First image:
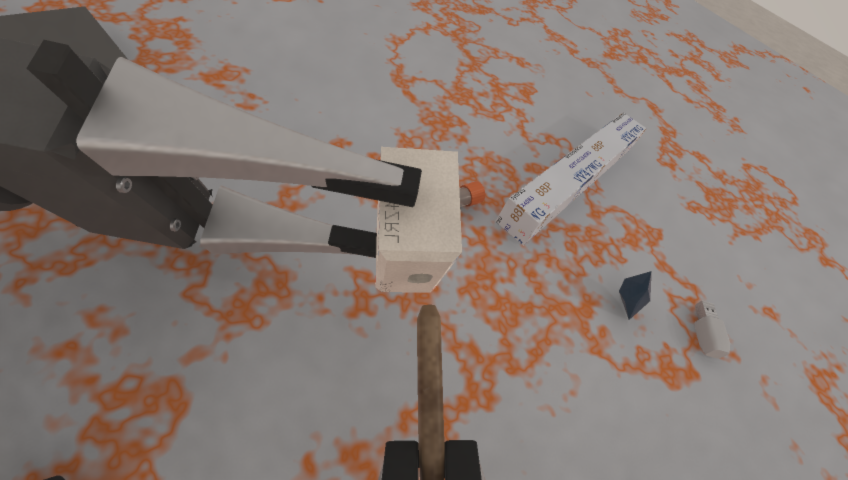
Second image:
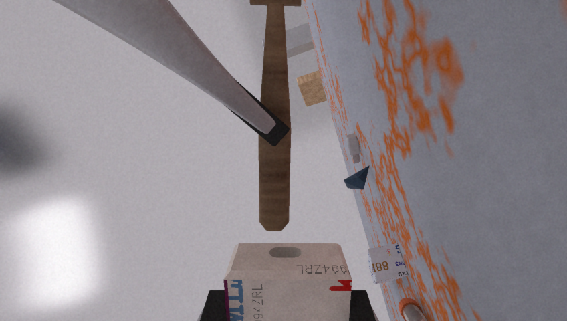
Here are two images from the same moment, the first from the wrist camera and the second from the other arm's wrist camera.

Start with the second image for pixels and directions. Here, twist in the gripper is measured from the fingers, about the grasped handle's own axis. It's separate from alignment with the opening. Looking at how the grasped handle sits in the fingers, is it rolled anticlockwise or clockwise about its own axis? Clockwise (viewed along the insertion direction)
clockwise

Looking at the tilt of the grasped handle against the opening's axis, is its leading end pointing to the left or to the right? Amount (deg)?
left, 1°

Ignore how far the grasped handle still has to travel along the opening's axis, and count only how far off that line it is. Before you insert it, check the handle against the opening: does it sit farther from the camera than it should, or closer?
Farther

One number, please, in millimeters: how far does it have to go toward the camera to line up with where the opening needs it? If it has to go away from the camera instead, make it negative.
+2 mm

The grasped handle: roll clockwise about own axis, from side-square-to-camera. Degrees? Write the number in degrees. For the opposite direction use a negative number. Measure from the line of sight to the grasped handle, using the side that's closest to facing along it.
3

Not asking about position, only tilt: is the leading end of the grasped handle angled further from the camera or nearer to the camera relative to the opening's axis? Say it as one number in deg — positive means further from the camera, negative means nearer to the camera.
0
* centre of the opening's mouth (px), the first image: (419, 278)
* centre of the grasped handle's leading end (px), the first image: (428, 306)
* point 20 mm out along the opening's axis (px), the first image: (420, 336)
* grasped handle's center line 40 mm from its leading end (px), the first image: (430, 436)
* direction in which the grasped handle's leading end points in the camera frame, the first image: [-0.02, -0.96, 0.29]
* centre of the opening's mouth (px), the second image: (285, 252)
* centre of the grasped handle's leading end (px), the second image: (274, 228)
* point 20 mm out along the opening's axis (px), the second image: (285, 212)
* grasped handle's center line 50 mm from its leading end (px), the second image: (274, 117)
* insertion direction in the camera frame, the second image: [0.00, 0.96, 0.27]
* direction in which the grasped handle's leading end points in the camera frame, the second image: [-0.02, 0.97, 0.26]
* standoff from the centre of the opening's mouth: 11 mm
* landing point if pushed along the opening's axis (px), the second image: (274, 249)
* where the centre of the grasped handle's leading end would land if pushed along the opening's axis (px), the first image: (427, 275)

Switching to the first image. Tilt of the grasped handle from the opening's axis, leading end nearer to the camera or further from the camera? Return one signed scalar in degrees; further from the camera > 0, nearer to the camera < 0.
-1
